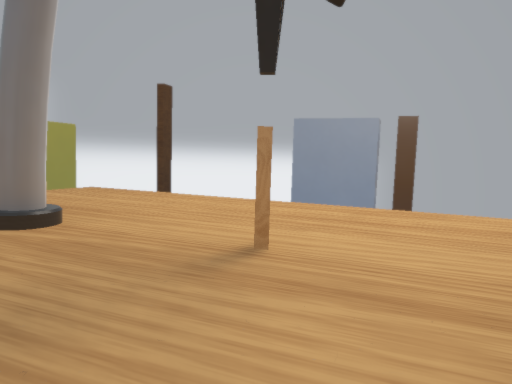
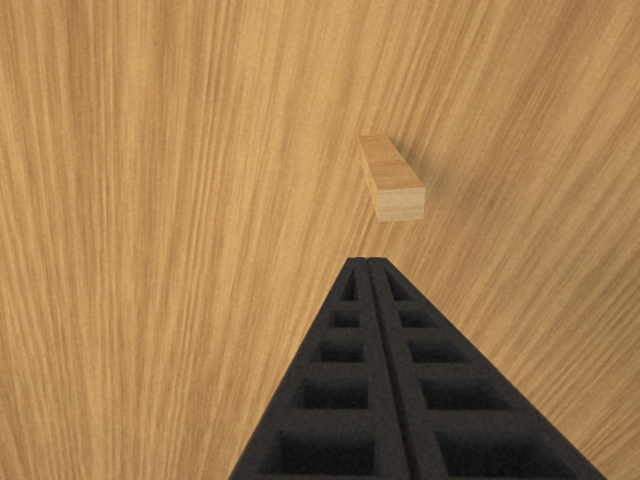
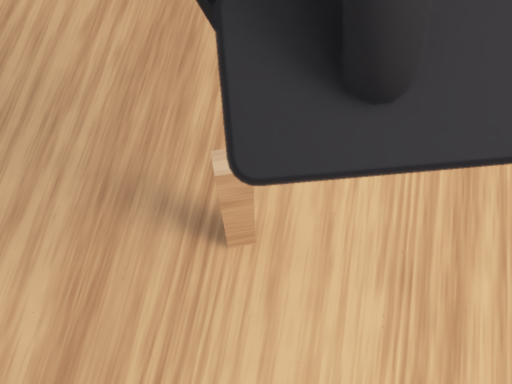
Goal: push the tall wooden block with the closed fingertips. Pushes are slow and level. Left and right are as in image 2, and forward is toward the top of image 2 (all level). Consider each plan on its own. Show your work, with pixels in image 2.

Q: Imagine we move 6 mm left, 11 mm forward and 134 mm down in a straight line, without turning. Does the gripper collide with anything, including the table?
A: Path of the gripper's tip: (365, 280) to (337, 144)
Height above the table: 179 mm to 46 mm
After 88 mm, a finger hits the tall wooden block at (378, 190).
Answer: Yes

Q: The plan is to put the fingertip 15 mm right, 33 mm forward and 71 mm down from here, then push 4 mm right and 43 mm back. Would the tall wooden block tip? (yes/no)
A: Center of mass: (382, 166)
Path: (390, 125) to (390, 215)
The push is 108 mm up, and the edge of the base is 8 mm past the center of mass.
Tipping takes table friction over about 0.1, and most tables have more.
Answer: yes

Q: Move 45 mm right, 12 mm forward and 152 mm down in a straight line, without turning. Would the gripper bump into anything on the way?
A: Path of the gripper's tip: (365, 280) to (412, 137)
Height above the table: 179 mm to 28 mm
After 60 mm, a finger hits the tall wooden block at (394, 189).
Answer: Yes

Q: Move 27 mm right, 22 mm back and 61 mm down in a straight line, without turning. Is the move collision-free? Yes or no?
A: Path of the gripper's tip: (365, 280) to (407, 248)
Height above the table: 179 mm to 119 mm
Nothing is in the way.
Answer: Yes
